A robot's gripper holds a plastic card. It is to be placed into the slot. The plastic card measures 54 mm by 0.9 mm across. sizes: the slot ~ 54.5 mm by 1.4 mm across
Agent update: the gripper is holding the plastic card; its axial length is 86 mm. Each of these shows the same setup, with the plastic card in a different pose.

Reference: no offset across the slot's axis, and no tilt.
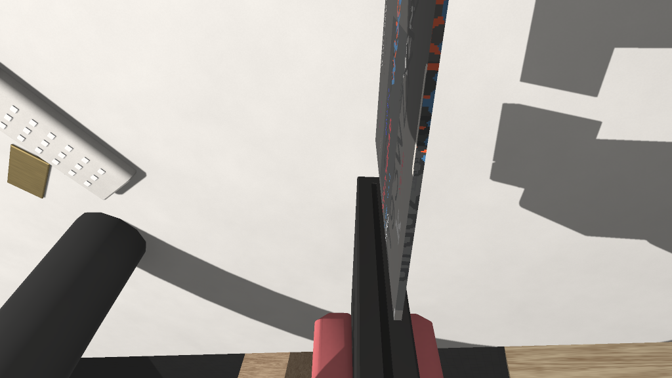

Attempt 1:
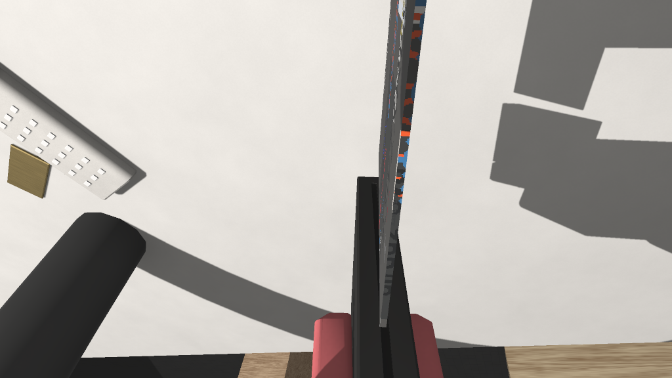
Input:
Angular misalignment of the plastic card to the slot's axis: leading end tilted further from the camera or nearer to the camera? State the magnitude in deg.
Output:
Further, 1 degree

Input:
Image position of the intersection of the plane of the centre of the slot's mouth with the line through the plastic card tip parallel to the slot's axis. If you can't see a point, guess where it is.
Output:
[379, 235]

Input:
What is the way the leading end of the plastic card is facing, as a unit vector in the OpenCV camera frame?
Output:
[-0.01, 0.85, 0.52]

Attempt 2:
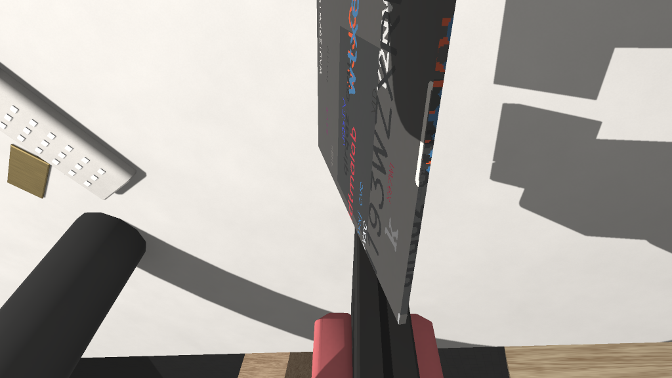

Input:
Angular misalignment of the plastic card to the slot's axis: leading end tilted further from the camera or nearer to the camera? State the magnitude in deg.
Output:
0 degrees

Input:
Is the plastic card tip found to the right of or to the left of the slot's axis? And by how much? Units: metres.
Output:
Left, 0.0065 m

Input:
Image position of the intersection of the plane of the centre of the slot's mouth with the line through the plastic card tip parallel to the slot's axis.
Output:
[346, 250]

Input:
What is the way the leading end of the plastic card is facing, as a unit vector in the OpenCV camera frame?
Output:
[-0.01, 0.86, 0.50]

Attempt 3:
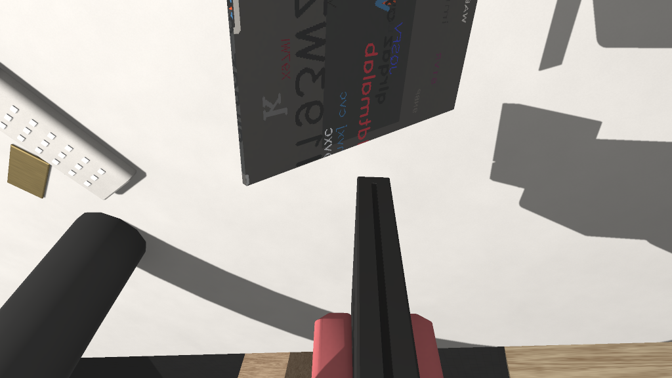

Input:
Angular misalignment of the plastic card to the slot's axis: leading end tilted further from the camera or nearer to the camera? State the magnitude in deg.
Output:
0 degrees

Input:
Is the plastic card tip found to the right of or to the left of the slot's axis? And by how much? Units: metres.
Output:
Left, 0.0027 m

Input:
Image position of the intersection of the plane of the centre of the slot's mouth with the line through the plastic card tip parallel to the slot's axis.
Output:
[367, 232]

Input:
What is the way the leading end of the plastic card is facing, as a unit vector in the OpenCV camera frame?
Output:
[-0.05, 0.86, 0.51]

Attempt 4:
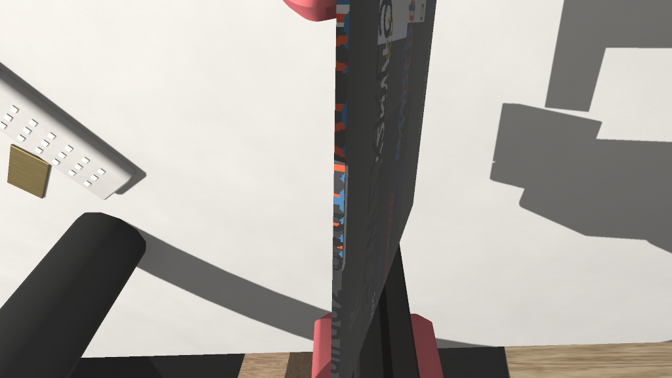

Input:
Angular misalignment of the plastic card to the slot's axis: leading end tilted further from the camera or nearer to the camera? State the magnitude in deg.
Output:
Nearer, 5 degrees

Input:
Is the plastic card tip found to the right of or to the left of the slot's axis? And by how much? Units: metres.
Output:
Right, 0.0017 m

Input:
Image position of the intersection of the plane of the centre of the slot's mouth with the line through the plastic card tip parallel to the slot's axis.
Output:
[385, 283]

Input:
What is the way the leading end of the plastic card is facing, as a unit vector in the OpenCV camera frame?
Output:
[-0.02, 0.91, 0.42]

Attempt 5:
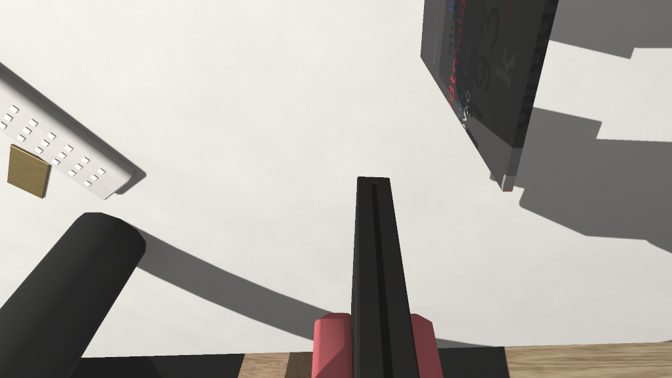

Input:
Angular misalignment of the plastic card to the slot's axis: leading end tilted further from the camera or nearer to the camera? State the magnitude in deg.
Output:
Further, 2 degrees

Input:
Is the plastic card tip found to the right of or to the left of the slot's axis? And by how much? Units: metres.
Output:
Right, 0.0082 m

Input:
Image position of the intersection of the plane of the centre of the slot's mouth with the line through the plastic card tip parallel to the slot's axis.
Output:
[422, 252]

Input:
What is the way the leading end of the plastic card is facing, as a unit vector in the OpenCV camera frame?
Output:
[0.04, 0.85, 0.53]
